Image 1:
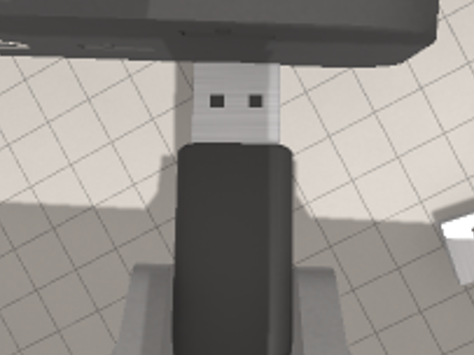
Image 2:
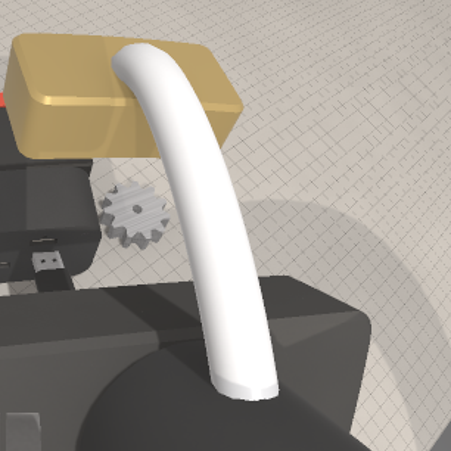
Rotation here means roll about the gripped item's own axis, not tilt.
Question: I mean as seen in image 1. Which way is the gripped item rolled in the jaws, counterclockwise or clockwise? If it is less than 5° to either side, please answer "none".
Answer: none
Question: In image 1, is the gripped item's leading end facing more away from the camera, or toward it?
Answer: away
